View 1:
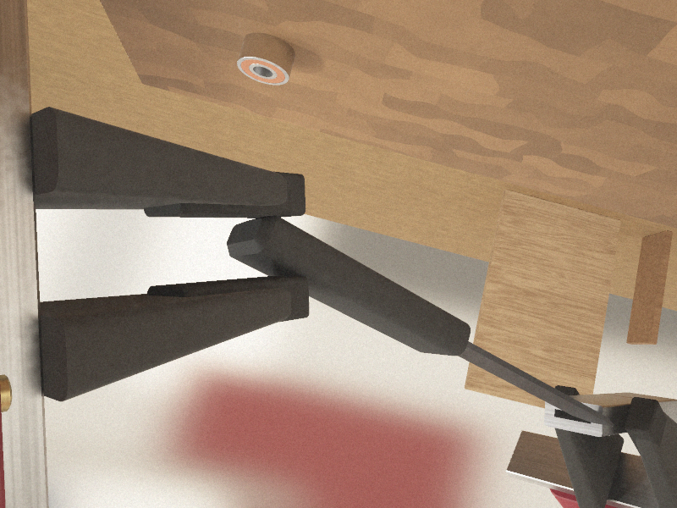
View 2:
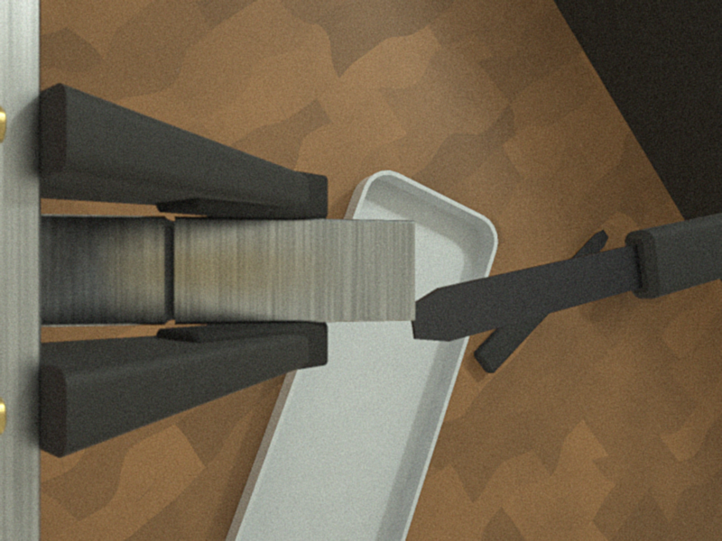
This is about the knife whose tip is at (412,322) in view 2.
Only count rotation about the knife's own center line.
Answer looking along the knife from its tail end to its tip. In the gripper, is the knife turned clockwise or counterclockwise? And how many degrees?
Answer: Counterclockwise, 4°
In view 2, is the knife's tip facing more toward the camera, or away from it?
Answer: Toward
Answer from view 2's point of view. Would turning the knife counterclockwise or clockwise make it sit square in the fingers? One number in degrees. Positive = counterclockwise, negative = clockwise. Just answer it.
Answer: 4
